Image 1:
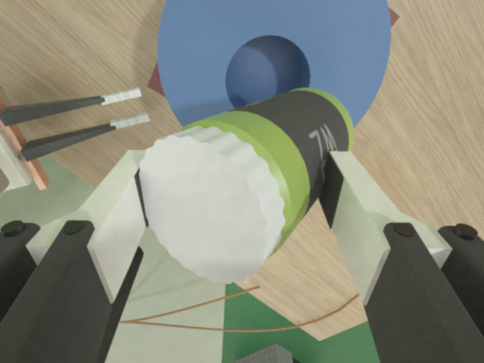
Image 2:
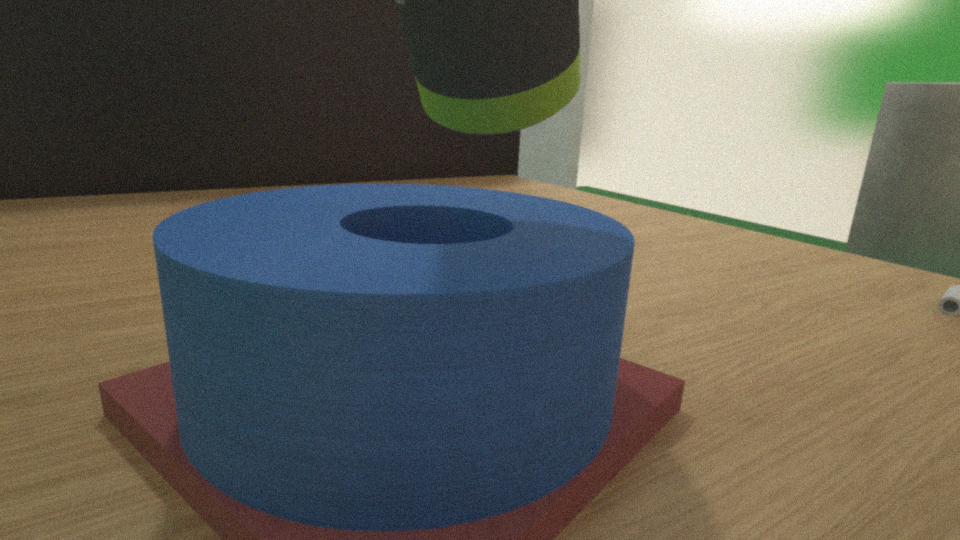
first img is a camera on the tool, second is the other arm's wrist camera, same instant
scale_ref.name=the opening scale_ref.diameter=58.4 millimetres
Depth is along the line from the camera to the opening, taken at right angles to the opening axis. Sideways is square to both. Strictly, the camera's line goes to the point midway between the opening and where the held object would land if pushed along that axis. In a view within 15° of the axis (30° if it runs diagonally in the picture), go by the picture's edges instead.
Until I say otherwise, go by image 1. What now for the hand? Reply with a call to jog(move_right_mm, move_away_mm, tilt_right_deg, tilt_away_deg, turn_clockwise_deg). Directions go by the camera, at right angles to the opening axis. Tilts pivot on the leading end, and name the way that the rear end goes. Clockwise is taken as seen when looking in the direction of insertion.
jog(-10.0, -27.0, 25, 21, 0)
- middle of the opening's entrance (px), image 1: [267, 82]
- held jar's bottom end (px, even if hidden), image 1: [306, 135]
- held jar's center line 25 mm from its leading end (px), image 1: [290, 146]
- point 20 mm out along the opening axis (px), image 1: [270, 90]
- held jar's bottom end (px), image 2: [500, 91]
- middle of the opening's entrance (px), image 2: [428, 222]
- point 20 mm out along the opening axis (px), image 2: [428, 162]
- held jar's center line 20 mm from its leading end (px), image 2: [492, 35]
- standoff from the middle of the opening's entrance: 43.4 mm
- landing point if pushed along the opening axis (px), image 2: [494, 214]
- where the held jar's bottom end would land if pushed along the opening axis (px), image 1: [294, 110]

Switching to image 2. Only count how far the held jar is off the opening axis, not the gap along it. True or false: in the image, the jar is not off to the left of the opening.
True

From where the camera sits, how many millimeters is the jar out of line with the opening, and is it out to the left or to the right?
23.4 mm, to the right
